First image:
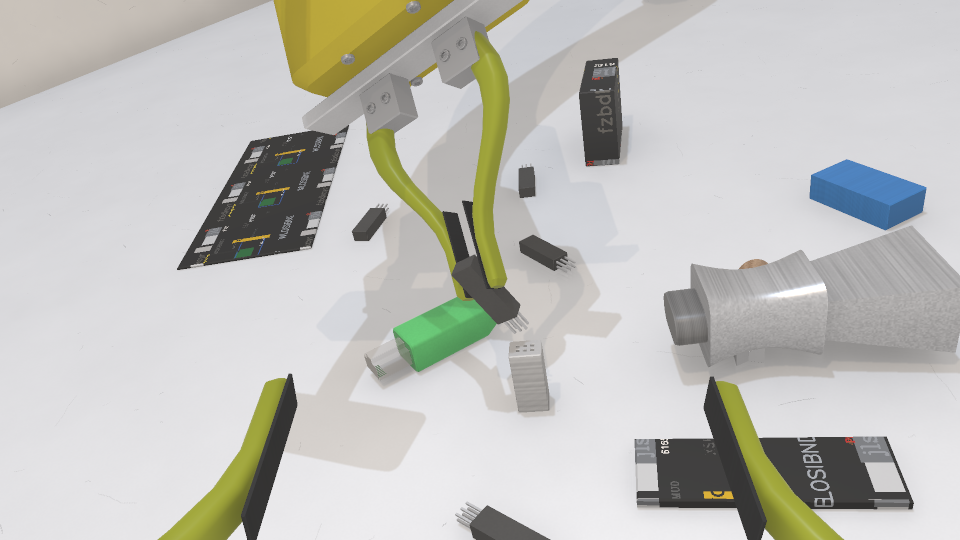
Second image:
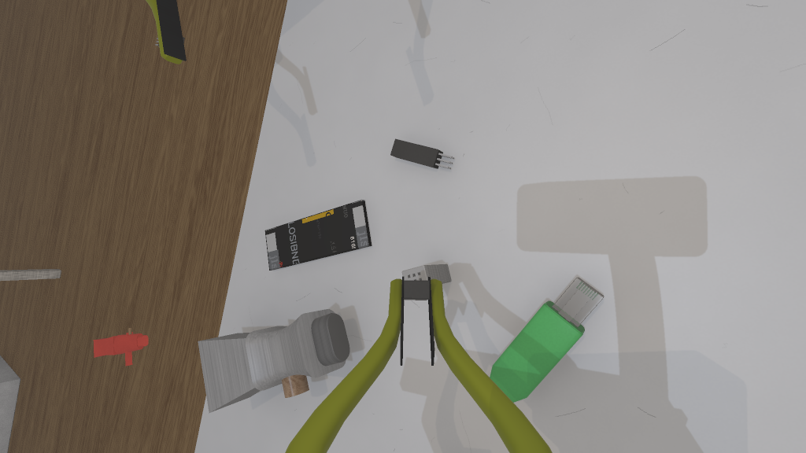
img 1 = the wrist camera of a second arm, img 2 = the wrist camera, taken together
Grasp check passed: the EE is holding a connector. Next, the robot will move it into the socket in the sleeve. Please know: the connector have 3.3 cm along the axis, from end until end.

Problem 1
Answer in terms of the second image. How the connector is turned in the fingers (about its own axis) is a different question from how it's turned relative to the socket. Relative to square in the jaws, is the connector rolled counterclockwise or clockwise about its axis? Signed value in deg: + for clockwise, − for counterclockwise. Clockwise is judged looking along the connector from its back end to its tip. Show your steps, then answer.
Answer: Across its tip, its midline runs from (408, 293) to (422, 293)
Square in the fingers, that would run from (408, 293) to (422, 293)
So it's rolled about 0°
Answer: 0

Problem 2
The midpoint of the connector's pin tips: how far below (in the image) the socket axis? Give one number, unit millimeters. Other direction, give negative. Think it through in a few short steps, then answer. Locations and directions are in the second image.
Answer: Tip at (415, 293), socket at (414, 278)
Gap along the axis ≈ 3.8 mm
Pushed straight in, it lands at (419, 292)
Its miss has a component of 14.8 px down in the image
Scale that way ≈ 2.38 px/mm
Offset = 14.8 / 2.38 = 6.2 mm
Answer: 6.2

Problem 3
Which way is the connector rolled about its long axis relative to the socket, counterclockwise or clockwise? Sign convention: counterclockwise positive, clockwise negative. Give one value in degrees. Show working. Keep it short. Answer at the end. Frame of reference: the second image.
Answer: Across its tip, its midline runs from (408, 293) to (422, 293)
Matched to the socket, that would run from (408, 294) to (422, 291)
So it's rolled about 13° clockwise
Answer: -13

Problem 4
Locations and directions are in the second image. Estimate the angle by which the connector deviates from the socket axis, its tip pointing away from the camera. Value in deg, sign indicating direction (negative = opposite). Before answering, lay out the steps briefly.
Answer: Tip at (415, 293)
30 mm back along its center line: (416, 289)
If it were straight, that would be at (375, 300)
The difference has a component of 36.5 px closer to the camera
At about 2.51 px/mm, that's 36.5 / 2.51 = 14.5 mm
Its back end leans asin(14.5 / 30) = 29° that way, so its tip points farther from the camera
Answer: 29

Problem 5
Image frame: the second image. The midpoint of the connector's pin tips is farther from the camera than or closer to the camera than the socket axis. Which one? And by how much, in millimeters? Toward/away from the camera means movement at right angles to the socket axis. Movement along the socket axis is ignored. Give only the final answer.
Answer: 1.3 mm closer

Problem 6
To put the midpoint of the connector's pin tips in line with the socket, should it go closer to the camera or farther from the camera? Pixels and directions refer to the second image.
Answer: farther

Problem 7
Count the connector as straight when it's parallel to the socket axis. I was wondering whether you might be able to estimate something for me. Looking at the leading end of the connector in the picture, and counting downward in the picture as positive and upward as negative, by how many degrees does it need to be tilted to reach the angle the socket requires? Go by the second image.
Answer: -3°

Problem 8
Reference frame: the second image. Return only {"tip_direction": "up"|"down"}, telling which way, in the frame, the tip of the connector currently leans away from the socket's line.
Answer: {"tip_direction": "down"}

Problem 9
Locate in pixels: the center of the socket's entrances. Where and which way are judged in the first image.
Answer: (524, 347)

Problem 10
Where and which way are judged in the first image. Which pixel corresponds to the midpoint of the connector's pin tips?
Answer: (521, 328)

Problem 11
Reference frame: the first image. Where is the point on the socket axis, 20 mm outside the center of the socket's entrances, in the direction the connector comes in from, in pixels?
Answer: (517, 300)

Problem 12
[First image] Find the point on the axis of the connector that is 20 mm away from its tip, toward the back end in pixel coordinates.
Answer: (486, 290)

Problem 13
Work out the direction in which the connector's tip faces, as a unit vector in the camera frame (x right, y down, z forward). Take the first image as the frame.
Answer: [0.62, 0.68, 0.39]

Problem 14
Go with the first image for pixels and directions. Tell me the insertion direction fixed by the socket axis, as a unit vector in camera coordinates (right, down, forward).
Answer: [0.17, 0.83, 0.53]

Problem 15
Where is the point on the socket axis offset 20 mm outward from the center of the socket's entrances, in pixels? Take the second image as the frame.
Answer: (390, 280)

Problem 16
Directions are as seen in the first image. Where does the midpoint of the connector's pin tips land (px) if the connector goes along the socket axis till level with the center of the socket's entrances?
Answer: (523, 336)

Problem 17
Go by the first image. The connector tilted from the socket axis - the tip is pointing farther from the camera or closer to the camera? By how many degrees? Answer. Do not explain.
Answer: 3° closer

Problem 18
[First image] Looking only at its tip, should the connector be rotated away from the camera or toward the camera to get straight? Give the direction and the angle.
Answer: Away from the camera, 3°
